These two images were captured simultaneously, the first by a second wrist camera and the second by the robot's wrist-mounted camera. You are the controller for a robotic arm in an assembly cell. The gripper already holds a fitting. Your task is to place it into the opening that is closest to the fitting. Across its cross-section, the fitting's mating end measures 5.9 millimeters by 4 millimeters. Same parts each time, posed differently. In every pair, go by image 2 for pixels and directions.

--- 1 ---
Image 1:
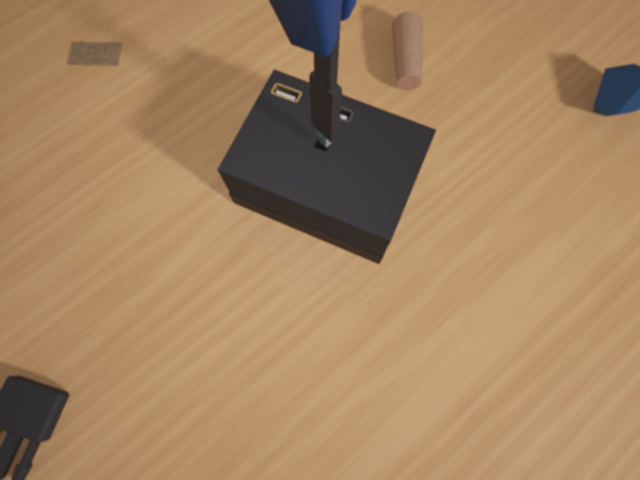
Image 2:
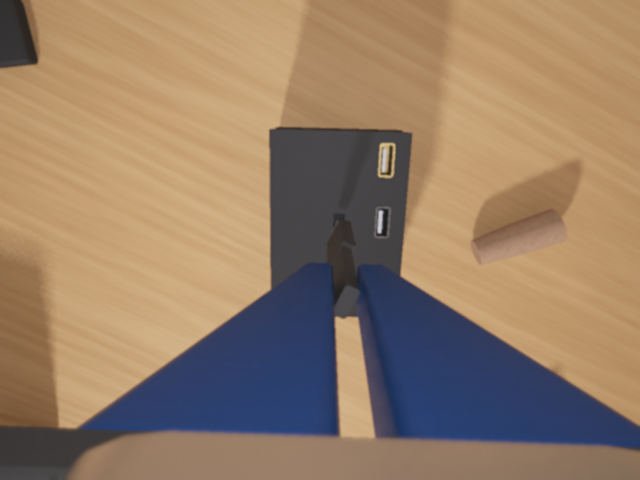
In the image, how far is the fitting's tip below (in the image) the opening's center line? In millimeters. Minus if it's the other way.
+1.7

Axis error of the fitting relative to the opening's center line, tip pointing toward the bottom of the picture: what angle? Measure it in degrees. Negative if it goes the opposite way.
0

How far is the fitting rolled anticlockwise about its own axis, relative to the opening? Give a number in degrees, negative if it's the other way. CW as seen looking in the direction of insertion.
-24

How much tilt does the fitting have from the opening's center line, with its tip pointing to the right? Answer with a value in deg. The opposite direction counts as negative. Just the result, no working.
0

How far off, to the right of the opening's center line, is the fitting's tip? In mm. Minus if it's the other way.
-0.4
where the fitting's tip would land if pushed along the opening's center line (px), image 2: (337, 225)

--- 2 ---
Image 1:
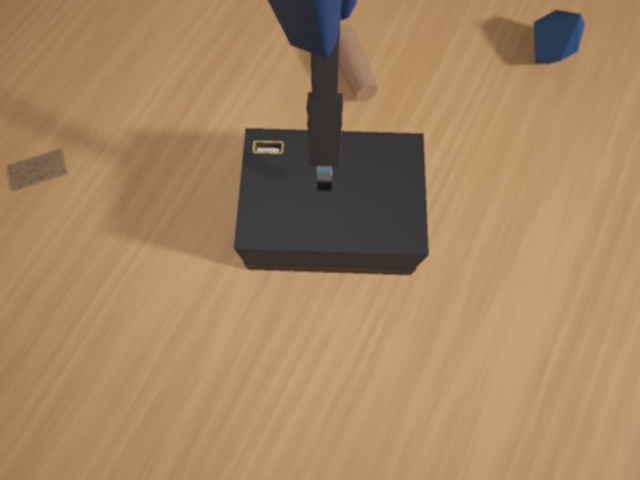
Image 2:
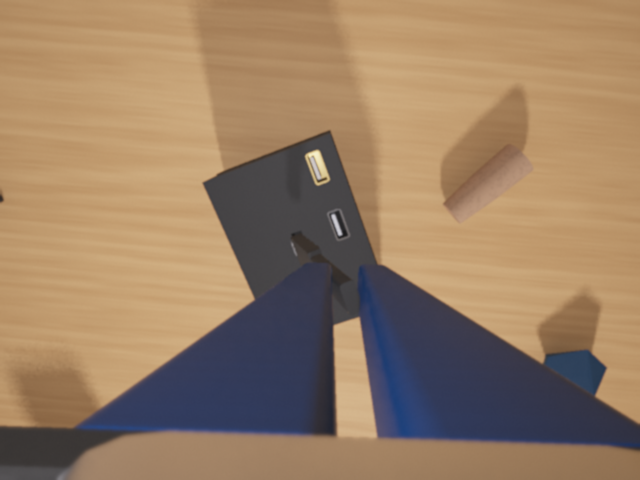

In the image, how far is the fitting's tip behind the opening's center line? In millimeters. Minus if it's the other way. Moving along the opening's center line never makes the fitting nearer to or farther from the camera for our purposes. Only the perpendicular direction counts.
0.0

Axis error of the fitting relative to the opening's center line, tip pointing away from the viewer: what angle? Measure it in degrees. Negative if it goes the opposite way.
+10

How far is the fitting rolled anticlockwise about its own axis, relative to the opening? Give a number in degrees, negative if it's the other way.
-2

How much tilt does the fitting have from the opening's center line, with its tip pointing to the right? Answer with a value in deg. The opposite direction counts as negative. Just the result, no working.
-13

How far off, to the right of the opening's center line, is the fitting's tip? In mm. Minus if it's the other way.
0.0
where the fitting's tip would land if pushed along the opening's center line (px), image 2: (298, 239)

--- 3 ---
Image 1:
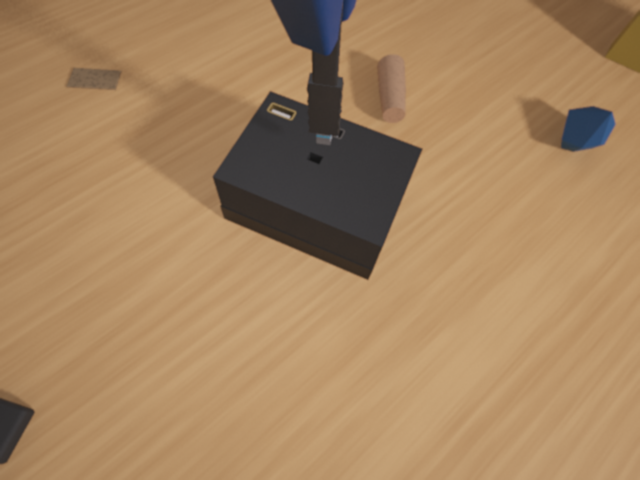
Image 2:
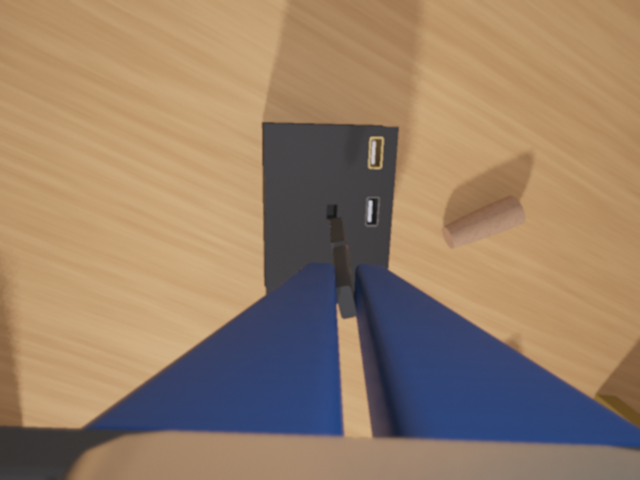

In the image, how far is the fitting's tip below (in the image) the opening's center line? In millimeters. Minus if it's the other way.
+3.6

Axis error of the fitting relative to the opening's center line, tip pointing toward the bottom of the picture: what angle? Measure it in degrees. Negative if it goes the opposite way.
0

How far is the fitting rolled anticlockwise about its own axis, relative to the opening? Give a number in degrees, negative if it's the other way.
+14

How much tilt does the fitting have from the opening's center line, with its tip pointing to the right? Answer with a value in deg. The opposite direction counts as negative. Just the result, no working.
+9

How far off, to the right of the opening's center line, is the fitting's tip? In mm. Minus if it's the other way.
+0.1
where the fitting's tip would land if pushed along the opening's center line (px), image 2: (332, 219)

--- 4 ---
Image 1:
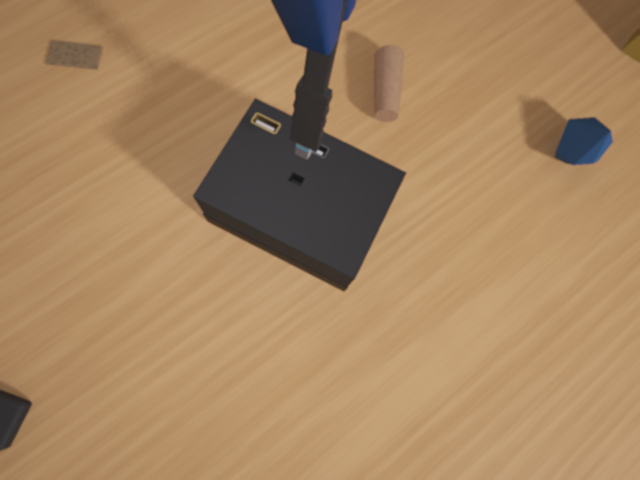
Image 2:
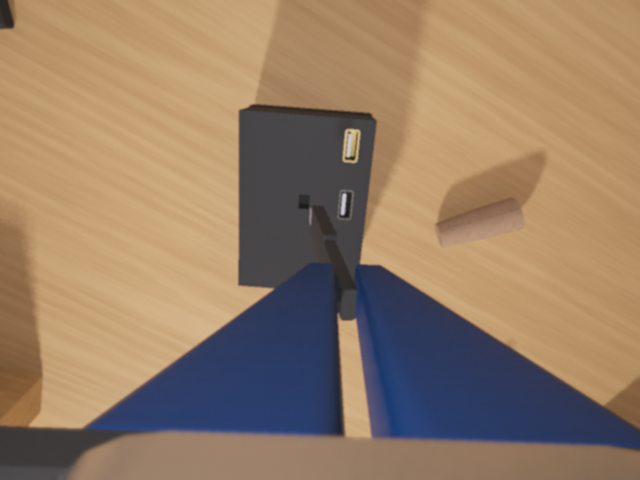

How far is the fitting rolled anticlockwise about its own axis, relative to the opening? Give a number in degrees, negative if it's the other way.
0

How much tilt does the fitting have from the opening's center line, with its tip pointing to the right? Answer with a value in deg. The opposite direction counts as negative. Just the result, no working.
-9

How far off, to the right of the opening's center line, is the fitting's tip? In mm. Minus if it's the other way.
+5.2
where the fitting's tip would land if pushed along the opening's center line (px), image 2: (315, 203)
